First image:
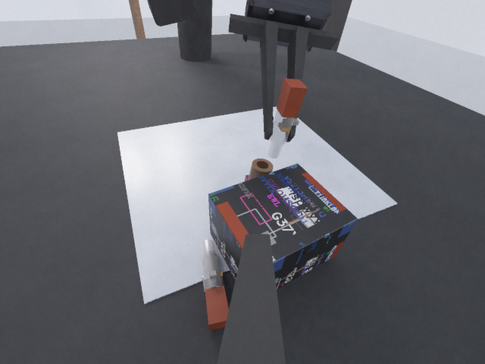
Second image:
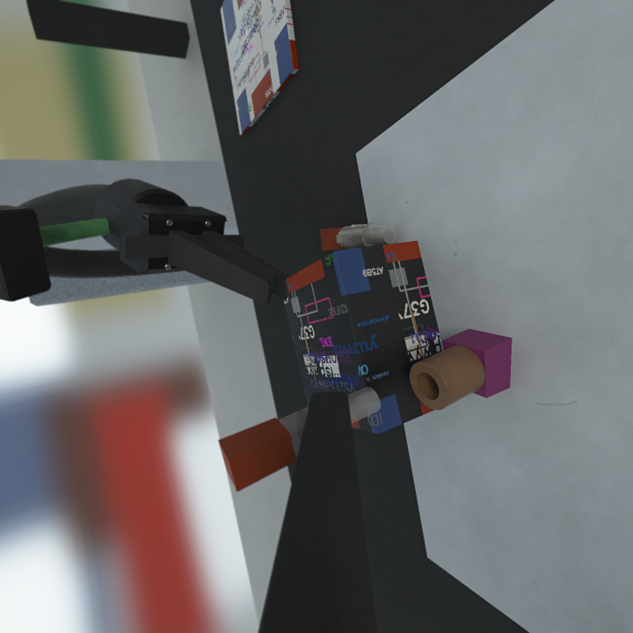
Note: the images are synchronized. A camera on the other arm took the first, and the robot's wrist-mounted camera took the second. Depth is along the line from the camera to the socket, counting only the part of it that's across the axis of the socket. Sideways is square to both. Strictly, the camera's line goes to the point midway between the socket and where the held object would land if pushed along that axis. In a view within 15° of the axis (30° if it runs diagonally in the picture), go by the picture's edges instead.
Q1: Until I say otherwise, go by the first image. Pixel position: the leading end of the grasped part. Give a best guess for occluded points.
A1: (272, 154)
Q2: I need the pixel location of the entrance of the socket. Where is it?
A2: (262, 164)
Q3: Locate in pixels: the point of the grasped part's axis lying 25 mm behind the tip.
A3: (280, 132)
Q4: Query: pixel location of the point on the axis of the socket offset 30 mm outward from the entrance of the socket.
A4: (269, 140)
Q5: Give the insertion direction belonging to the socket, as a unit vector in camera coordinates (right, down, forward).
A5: [-0.16, 0.73, 0.67]
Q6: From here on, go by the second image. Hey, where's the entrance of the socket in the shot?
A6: (427, 386)
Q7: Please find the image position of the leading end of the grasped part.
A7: (372, 398)
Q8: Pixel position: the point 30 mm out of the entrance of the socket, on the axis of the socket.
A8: (375, 412)
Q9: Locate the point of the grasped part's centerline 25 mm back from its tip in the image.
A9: (325, 420)
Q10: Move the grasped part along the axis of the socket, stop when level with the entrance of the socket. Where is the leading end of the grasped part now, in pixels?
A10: (408, 381)
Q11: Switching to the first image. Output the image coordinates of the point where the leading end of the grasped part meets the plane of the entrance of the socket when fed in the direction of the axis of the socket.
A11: (267, 172)
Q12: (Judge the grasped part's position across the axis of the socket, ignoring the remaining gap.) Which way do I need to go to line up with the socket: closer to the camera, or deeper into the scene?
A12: Deeper into the scene.
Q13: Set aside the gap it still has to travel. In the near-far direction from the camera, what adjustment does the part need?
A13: Move it farther from the camera.
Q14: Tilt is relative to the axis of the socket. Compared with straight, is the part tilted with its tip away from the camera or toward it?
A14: It's tilted with its tip away from the camera.
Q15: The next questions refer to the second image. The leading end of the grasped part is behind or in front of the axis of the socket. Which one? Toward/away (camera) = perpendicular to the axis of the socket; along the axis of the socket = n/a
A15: Behind
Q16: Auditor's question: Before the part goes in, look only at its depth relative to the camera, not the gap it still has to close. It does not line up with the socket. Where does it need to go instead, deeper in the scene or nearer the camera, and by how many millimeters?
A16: Nearer the camera, 11 mm
